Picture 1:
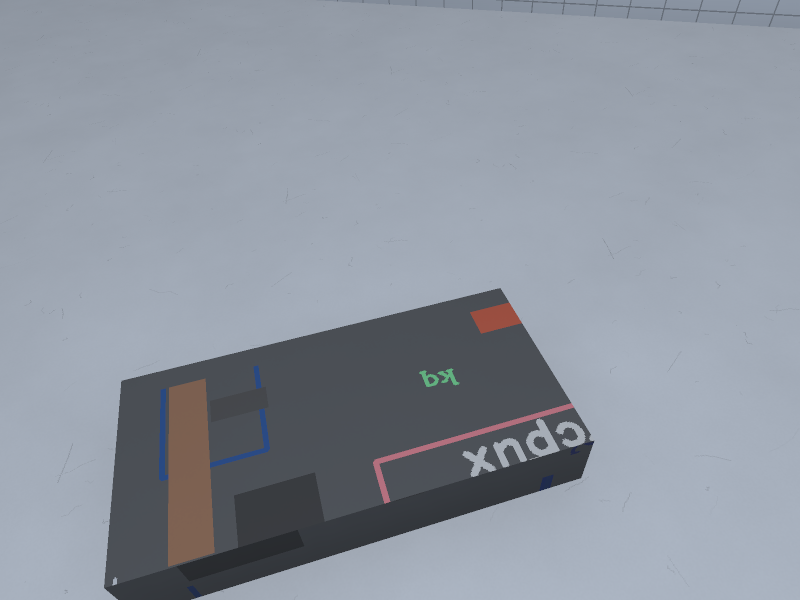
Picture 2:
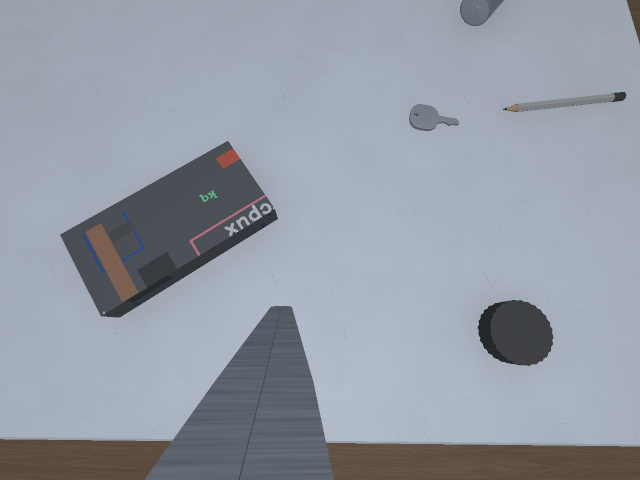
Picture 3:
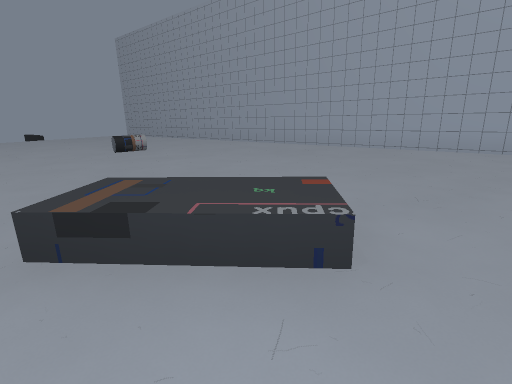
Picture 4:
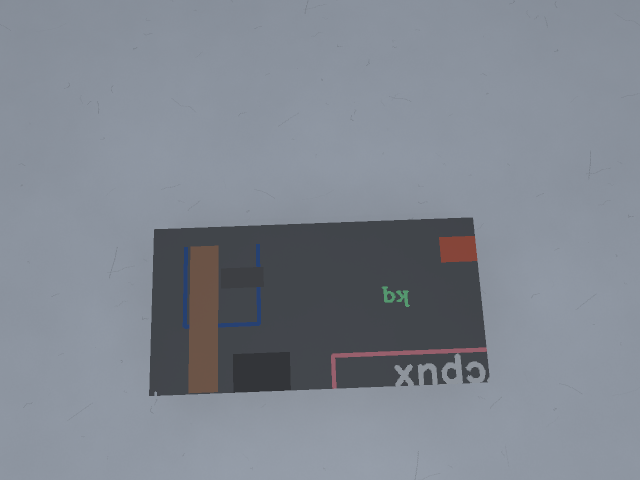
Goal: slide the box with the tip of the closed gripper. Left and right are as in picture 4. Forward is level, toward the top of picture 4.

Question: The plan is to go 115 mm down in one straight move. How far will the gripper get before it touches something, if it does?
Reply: All the way
